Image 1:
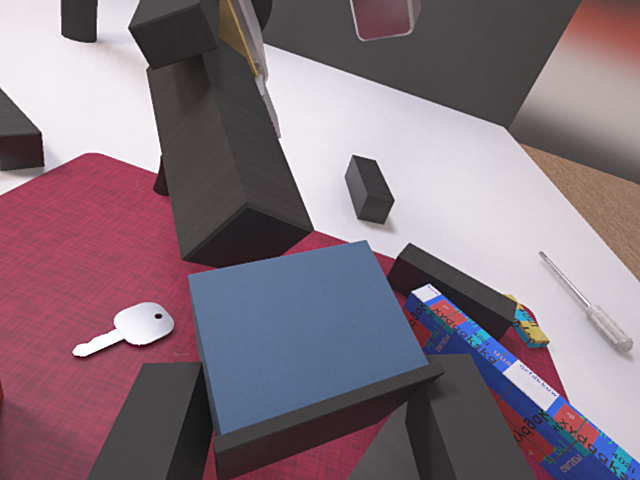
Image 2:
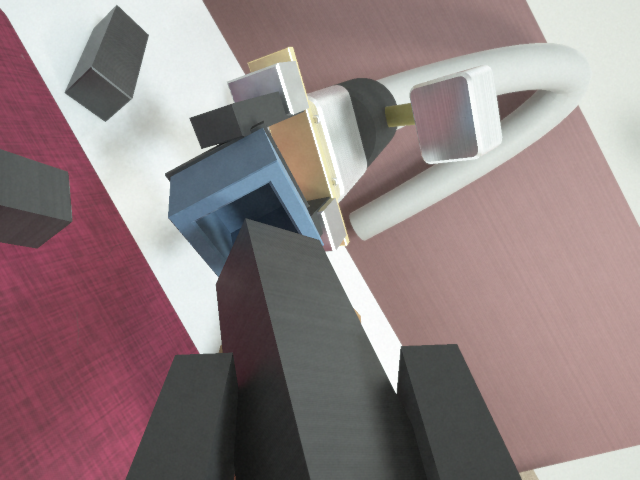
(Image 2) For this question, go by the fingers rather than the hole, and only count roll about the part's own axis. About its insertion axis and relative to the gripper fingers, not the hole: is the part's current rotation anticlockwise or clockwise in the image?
clockwise
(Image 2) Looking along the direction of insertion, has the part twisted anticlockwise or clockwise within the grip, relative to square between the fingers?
clockwise
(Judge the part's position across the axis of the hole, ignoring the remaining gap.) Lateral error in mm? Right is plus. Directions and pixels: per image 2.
2.6 mm
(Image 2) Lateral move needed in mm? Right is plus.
-2.6 mm
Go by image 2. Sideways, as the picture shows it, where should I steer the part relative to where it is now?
Further left
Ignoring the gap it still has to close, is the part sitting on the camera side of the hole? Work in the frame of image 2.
No
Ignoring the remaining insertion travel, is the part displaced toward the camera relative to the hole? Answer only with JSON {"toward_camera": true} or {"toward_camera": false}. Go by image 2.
{"toward_camera": false}
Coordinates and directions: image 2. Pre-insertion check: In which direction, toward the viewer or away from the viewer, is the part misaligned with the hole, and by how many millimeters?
Away from the viewer, 1.4 mm
